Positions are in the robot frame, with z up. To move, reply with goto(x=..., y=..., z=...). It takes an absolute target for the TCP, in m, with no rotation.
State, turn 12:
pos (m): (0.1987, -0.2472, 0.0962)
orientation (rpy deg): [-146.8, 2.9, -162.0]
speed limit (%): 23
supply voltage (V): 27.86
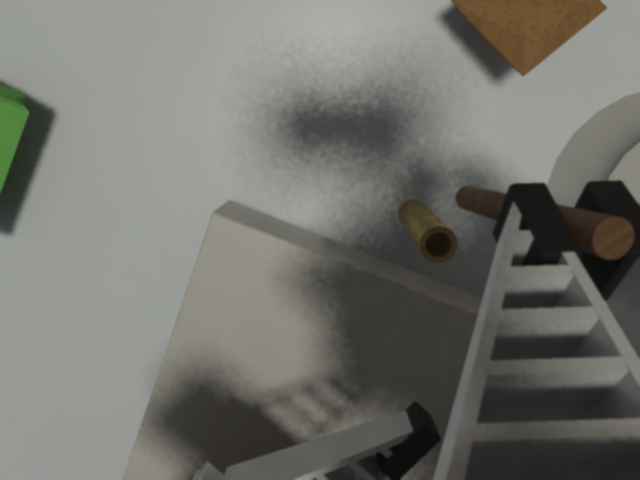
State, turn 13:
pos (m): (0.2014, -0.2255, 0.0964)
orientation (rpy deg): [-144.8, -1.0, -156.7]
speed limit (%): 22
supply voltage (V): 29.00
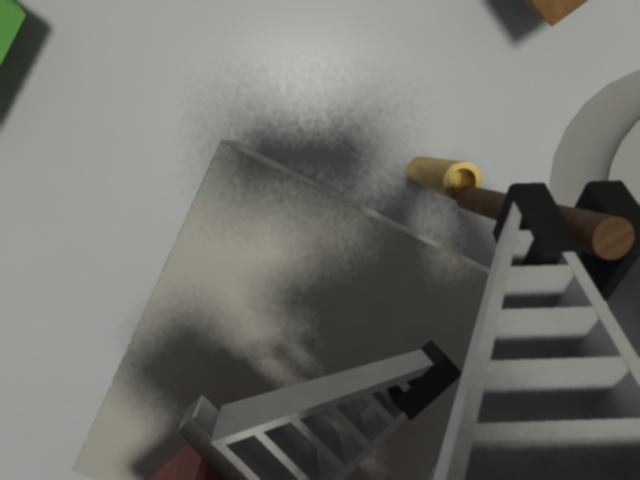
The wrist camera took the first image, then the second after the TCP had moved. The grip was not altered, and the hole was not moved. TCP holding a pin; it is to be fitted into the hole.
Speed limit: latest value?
22%
